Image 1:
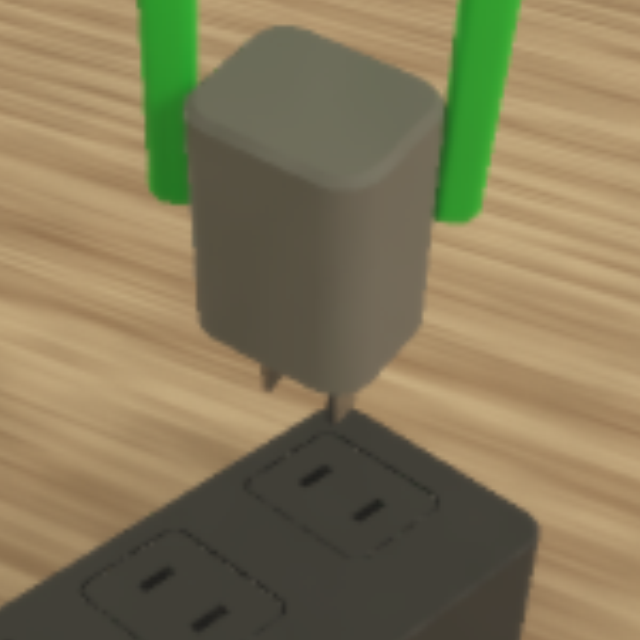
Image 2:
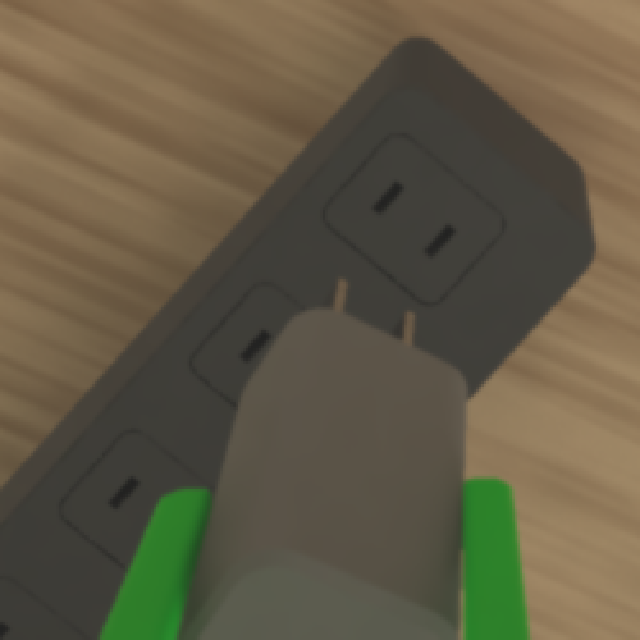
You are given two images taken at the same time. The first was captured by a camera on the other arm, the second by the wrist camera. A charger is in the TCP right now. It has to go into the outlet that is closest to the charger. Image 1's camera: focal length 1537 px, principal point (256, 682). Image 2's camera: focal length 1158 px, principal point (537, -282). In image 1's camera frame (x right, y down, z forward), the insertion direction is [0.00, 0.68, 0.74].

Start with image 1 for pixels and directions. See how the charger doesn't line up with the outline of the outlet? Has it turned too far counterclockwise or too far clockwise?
counterclockwise
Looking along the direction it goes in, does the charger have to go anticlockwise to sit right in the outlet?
No
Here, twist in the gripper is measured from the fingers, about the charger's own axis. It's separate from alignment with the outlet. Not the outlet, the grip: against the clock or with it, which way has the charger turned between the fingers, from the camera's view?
with
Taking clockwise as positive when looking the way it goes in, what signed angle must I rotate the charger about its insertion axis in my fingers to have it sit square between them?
-31°
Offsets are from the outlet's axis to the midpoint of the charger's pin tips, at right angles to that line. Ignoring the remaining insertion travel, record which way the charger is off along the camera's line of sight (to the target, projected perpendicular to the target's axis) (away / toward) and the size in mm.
Toward, 3 mm
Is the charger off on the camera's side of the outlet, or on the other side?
the camera's side
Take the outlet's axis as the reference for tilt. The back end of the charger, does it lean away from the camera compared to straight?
No
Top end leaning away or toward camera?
toward
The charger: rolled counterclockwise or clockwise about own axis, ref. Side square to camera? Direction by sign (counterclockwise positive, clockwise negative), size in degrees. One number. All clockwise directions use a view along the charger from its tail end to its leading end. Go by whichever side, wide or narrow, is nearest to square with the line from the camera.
-34
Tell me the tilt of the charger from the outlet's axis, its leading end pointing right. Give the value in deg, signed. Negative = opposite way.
0
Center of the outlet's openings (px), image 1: (341, 493)
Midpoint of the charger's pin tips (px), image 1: (308, 396)
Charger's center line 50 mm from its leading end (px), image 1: (313, 139)
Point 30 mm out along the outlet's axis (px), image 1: (349, 348)
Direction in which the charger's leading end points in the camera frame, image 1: [0.02, 0.53, 0.85]
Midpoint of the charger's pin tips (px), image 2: (367, 308)
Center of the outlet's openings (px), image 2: (414, 219)
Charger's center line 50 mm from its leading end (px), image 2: (323, 609)
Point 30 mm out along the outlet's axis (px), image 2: (401, 314)
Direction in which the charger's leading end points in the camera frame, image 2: [-0.03, -0.25, 0.97]
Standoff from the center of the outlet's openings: 23 mm
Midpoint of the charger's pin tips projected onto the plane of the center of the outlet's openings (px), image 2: (381, 237)
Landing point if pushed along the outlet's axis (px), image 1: (305, 504)
